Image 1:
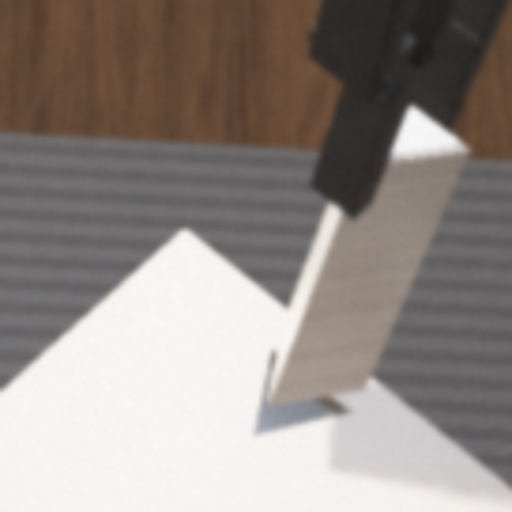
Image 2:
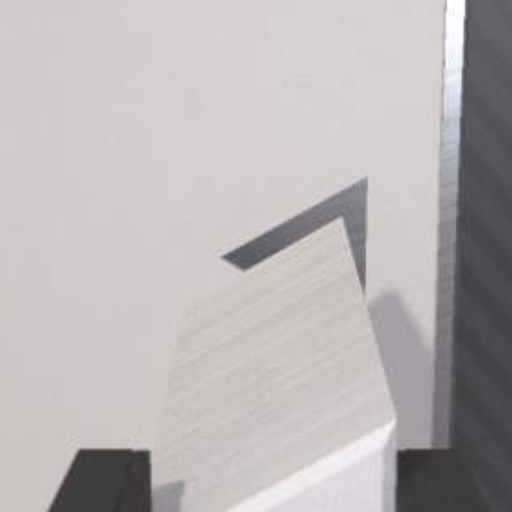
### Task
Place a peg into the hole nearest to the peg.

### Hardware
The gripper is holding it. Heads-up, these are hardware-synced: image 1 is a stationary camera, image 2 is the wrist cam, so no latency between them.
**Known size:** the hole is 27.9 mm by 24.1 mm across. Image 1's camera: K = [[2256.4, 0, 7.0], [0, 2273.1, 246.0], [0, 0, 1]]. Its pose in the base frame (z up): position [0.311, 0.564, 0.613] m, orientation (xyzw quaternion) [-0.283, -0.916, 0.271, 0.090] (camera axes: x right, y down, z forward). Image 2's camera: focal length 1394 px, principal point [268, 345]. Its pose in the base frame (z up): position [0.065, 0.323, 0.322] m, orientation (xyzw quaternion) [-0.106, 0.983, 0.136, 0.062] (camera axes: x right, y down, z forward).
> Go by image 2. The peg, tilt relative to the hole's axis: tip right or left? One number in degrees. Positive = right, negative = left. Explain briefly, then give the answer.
Tip at [289, 302]
50 mm back along its center line: [295, 407]
If it were straight, that would be at [230, 398]
The difference has a component of 63.7 px right
At about 8.45 px/mm, that's 63.7 / 8.45 = 7.5 mm
Its tail end leans asin(7.5 / 50) = 9° that way, so its tip points left
Answer: -9

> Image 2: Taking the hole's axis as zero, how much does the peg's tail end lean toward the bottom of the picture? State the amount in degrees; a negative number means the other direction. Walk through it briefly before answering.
Tip at [289, 302]
50 mm back along its center line: [295, 407]
If it were straight, that would be at [230, 398]
The difference has a component of 7.6 px toward the bottom of the picture
At about 8.2 px/mm, that's 7.6 / 8.2 = 0.9 mm
Its tail end leans asin(0.9 / 50) = 1° that way, so its tip points toward the top of the picture
Answer: 1

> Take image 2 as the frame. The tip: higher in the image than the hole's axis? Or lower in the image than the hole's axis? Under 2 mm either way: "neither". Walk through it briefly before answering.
Tip at [289, 302], hole at [316, 260]
Gap along the axis ≈ 17.8 mm
Pushed straight in, it lands at [303, 278]
Its miss has a component of 17.8 px toward the bottom of the picture
Scale that way ≈ 6.03 px/mm
Offset = 17.8 / 6.03 = 3.0 mm
Answer: Lower
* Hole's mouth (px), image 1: [292, 398]
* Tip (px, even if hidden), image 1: [304, 375]
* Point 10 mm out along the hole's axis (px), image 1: [296, 379]
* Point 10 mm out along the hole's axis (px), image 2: [309, 273]
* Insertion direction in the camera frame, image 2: [0.15, -0.25, 0.96]
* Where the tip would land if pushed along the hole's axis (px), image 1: [295, 410]

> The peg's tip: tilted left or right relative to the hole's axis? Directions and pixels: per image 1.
Left

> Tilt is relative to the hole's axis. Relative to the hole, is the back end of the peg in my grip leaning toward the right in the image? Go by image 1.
Yes
